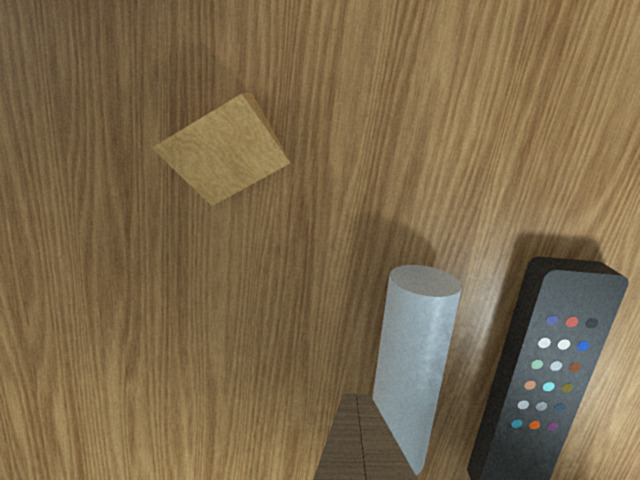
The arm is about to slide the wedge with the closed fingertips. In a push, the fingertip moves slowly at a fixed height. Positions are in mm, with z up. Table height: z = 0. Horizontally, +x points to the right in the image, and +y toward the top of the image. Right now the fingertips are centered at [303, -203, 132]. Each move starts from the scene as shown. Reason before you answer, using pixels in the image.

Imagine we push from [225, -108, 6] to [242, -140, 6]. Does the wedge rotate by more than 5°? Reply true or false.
Center of mass: [222, 144]
Path: [192, 69] to [231, 133]
Looking along the push, its line passes 7 mm left of the center of mass.
Pushing on the left turns it clockwise.
Answer: true

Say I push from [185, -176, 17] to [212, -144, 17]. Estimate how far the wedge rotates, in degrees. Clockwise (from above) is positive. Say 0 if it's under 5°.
Center of mass: [222, 144]
Path: [126, 202] to [167, 142]
Looking along the push, its line passes 21 mm left of the center of mass.
Pushing on the left turns it clockwise.
Answer: 13

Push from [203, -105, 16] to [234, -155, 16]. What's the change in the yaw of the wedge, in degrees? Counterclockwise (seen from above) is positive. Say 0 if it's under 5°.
Center of mass: [222, 144]
Path: [138, 59] to [213, 165]
Looking along the push, its line passes 8 mm right of the center of mass.
Pushing on the right turns it counterclockwise.
Answer: 30

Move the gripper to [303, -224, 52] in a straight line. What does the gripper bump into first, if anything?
Path of the gripper's tip: [355, 398] to [344, 314]
Height above the table: 132 mm to 52 mm
Nothing is in the way.
Answer: Nothing

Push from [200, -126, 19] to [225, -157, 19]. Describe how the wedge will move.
Center of mass: [222, 144]
Path: [137, 106] to [194, 169]
Looking along the push, its line passes 17 mm right of the center of mass.
Pushing on the right turns it counterclockwise.
Answer: It slides, and turns counterclockwise by about 35° (seen from above).

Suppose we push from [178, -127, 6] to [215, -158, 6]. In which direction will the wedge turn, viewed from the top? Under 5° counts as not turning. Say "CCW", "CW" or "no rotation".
Center of mass: [222, 144]
Path: [107, 108] to [183, 166]
Looking along the push, its line passes 24 mm right of the center of mass.
Pushing on the right turns it counterclockwise.
Answer: CCW

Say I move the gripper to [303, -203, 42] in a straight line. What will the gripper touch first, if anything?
Path of the gripper's tip: [355, 398] to [343, 269]
Height above the table: 132 mm to 42 mm
Nothing is in the way.
Answer: Nothing

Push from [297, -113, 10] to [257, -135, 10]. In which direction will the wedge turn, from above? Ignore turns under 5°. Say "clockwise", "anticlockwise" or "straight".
Center of mass: [222, 144]
Path: [334, 79] to [256, 124]
The line of the push goes through the center of mass.
That leaves almost no lever to turn it.
Answer: straight
